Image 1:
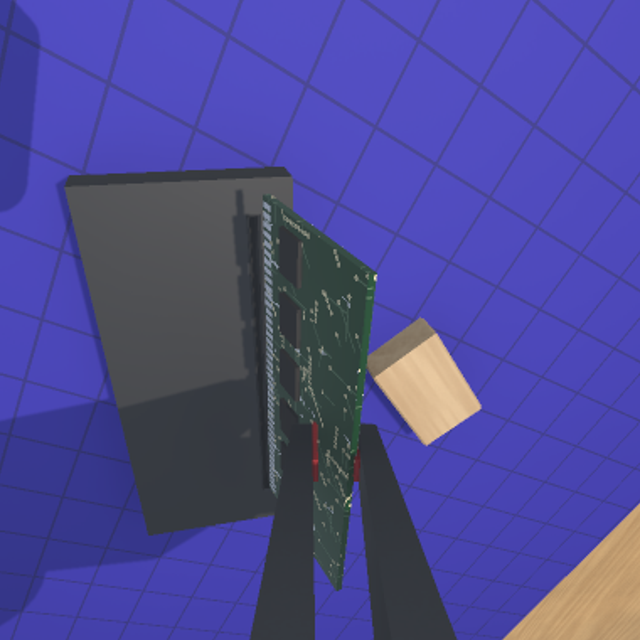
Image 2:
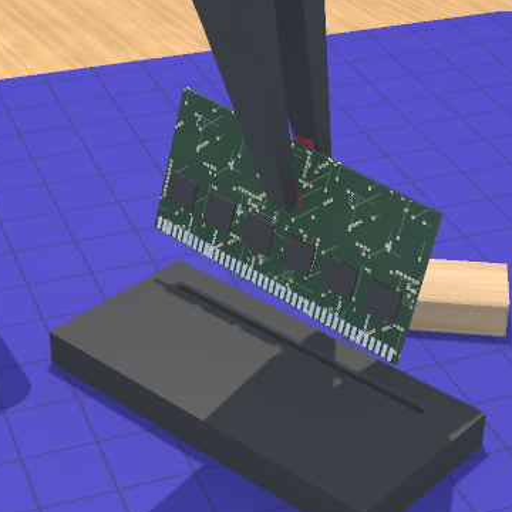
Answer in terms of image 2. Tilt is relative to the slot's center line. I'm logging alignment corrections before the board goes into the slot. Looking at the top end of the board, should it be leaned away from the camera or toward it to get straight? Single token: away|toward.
toward
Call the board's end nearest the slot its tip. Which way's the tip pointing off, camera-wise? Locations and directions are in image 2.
Toward the camera.
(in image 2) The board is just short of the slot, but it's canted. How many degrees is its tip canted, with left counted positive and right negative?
+12°
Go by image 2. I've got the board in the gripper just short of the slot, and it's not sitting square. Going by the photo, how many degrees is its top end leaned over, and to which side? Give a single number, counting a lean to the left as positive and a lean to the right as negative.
-12°
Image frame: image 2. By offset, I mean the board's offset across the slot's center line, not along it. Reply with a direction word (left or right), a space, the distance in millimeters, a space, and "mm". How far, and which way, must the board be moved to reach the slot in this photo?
right 6.8 mm
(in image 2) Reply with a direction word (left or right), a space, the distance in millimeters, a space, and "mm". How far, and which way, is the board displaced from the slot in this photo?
left 6.8 mm
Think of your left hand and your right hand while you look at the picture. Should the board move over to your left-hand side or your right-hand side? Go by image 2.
It should move over to the right-hand side.
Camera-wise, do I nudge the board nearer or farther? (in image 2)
nearer
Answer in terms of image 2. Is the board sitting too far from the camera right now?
Yes
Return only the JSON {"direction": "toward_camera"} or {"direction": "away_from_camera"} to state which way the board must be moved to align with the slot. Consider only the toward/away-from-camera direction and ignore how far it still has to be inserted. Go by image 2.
{"direction": "toward_camera"}
